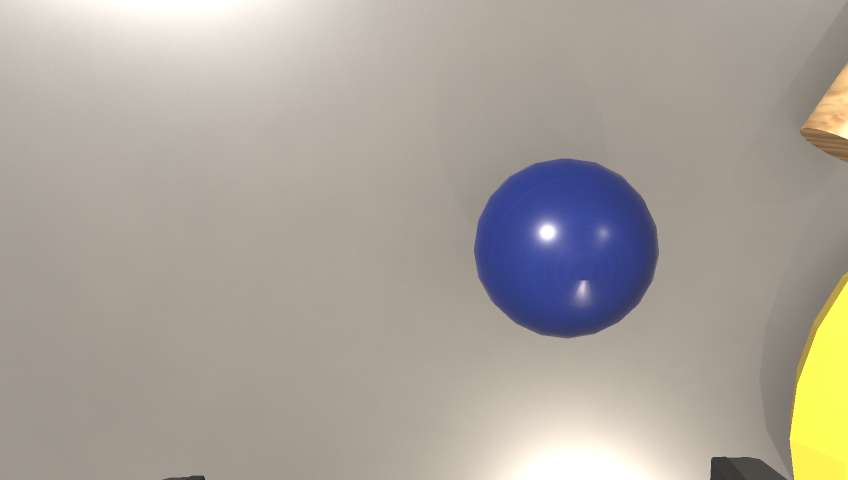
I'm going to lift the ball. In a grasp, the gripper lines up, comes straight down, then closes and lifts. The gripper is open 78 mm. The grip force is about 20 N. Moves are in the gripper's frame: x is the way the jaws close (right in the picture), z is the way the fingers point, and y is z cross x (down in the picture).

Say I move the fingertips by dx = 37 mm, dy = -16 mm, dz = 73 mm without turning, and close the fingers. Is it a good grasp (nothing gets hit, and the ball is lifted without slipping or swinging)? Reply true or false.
true

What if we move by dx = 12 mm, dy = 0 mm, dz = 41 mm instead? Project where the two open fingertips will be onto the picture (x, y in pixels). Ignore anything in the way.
[328, 373] and [682, 358]

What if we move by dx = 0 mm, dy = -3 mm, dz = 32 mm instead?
[263, 380] and [640, 364]
